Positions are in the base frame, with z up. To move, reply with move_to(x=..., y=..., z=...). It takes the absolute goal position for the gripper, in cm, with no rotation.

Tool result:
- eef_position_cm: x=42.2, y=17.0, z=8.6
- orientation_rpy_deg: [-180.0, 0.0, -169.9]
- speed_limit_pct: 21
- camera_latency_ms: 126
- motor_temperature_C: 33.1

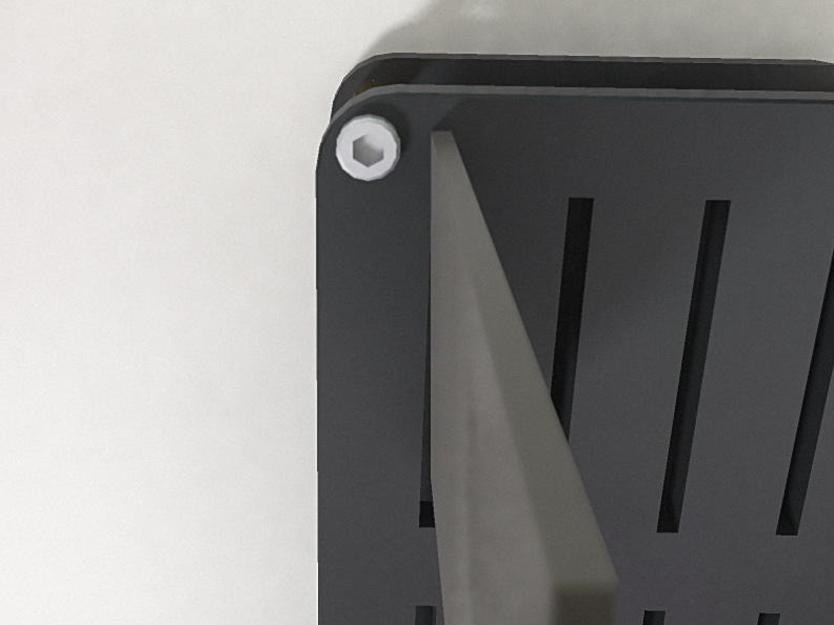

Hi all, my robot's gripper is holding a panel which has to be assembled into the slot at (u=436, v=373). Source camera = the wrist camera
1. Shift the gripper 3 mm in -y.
move_to(x=42.2, y=16.7, z=8.6)

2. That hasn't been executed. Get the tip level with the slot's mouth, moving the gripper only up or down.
move_to(x=42.2, y=17.0, z=8.6)
